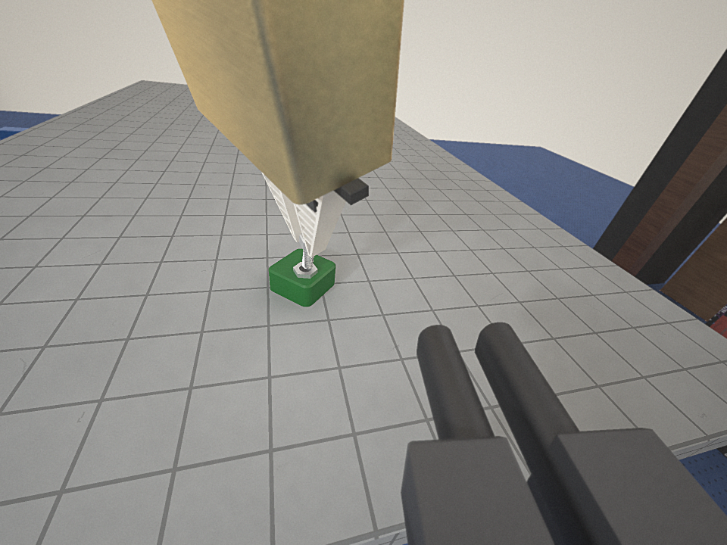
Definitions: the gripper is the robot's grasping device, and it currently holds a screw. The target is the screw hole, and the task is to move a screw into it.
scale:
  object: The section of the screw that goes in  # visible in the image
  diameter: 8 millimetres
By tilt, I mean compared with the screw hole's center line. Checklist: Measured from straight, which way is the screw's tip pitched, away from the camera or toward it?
The tip is pitched 16° away from the camera.

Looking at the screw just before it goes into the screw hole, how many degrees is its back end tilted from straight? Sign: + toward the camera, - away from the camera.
+16°

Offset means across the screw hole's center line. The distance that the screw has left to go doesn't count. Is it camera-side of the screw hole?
No.

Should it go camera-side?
Yes.

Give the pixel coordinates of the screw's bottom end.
(307,265)

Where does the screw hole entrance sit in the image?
(305,268)

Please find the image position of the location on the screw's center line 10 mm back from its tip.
(308,256)

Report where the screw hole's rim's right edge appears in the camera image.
(311,268)

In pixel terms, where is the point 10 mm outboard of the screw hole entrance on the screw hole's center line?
(305,256)

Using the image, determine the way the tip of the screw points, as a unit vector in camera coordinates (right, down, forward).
[-0.21, 0.59, 0.78]

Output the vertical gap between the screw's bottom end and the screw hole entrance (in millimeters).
1

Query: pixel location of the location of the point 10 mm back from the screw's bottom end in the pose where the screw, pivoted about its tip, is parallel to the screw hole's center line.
(307,253)

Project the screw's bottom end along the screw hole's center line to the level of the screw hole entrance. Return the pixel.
(307,266)
